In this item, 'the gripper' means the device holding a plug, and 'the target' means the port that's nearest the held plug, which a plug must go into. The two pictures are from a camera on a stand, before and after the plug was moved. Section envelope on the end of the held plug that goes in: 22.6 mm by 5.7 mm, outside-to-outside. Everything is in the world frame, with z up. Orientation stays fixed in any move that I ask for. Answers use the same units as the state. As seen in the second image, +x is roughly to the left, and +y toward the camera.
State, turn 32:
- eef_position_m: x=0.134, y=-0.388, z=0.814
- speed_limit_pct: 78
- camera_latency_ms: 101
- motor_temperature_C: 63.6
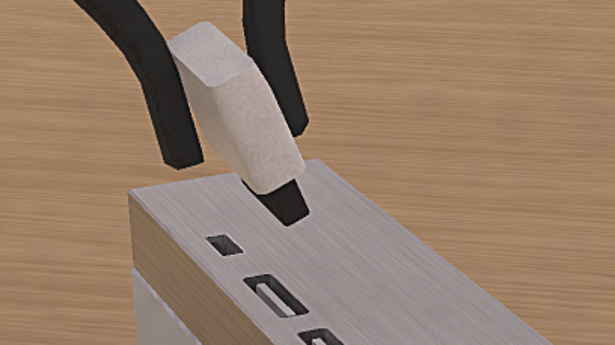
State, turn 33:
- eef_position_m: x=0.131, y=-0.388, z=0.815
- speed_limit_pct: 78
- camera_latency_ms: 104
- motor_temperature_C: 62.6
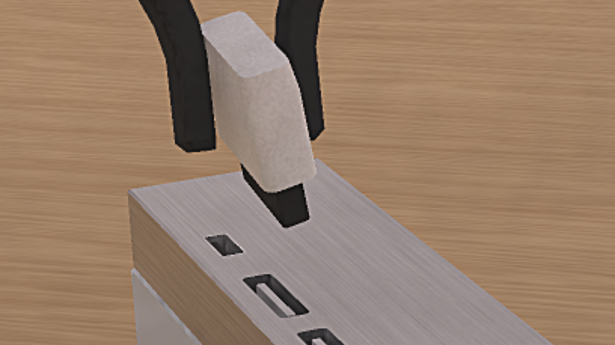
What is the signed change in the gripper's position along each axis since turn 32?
x=-0.003, y=0.000, z=0.001

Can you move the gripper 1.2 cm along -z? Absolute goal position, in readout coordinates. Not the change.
x=0.131, y=-0.388, z=0.803
